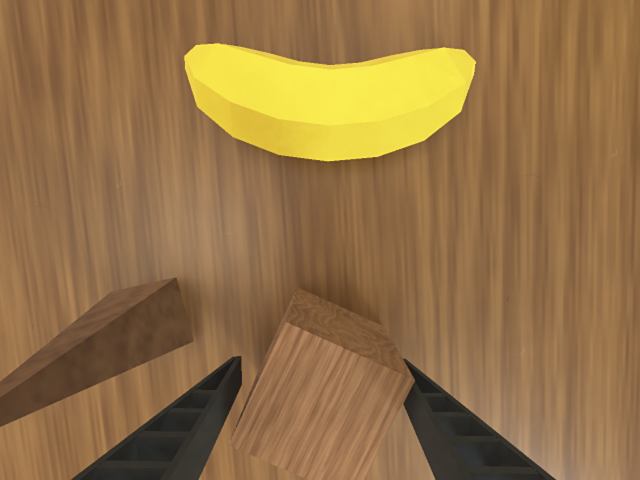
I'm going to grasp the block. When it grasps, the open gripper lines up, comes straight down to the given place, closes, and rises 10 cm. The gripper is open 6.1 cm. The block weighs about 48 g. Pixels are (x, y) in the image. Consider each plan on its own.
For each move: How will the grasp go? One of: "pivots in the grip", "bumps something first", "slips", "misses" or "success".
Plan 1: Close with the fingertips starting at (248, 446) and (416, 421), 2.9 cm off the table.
slips
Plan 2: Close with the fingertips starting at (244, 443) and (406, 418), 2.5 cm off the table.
slips
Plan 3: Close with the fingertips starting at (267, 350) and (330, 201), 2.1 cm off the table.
bumps something first
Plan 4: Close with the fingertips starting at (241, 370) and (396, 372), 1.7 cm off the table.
success
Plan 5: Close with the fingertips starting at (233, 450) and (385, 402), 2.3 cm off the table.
slips
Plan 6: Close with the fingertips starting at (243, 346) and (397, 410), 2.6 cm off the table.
success
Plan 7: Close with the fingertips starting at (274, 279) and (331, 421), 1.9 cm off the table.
bumps something first
